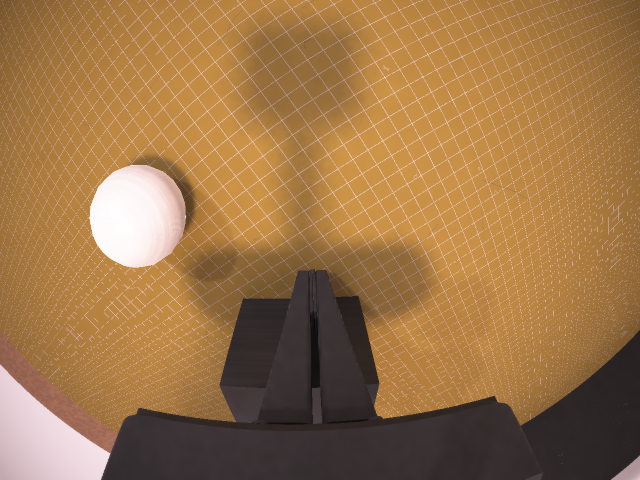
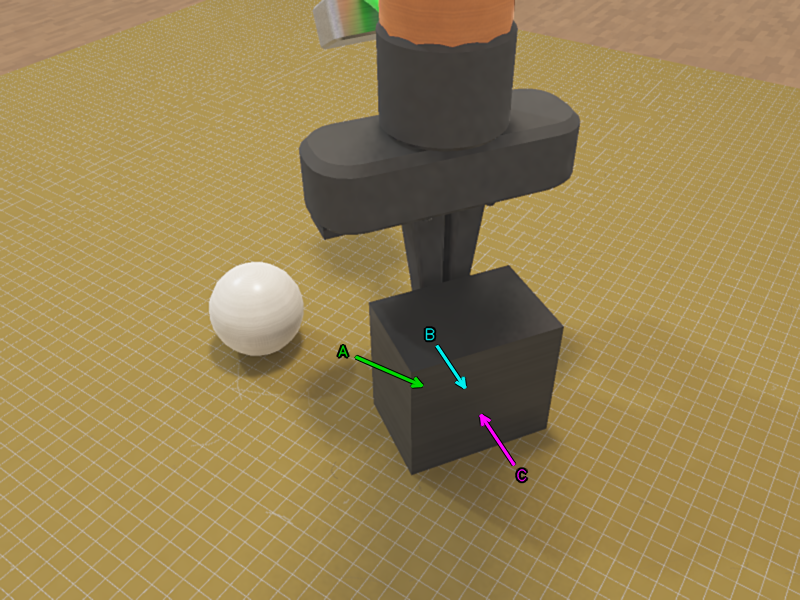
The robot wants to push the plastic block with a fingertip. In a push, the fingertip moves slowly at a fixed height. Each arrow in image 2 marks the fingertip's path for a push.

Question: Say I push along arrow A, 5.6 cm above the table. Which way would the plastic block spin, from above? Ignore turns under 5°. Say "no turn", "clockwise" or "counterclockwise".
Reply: counterclockwise
